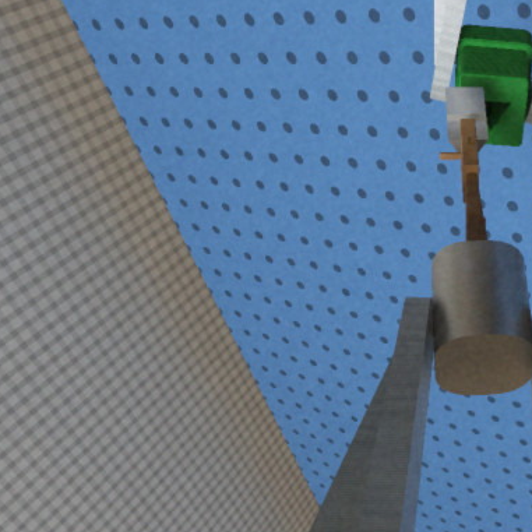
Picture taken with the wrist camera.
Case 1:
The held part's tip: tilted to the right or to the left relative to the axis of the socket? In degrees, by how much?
Left, 6 degrees
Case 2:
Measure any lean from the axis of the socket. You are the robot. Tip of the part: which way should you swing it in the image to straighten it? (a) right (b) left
a
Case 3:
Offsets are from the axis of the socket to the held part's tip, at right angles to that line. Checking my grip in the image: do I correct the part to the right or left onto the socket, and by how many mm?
Right, 6.6 mm
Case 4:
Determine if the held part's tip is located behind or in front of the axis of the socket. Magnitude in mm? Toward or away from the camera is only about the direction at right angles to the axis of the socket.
In front, 7.7 mm
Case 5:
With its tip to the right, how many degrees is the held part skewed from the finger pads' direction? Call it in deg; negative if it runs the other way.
-5
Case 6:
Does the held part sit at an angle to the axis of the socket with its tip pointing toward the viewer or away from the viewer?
Toward
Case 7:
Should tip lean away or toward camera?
away
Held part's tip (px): (464, 95)
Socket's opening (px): (491, 112)
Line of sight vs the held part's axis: 37 degrees
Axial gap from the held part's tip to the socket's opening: 8.1 mm
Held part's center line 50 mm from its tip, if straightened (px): (451, 236)
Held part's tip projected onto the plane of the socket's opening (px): (465, 78)
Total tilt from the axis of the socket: 11 degrees
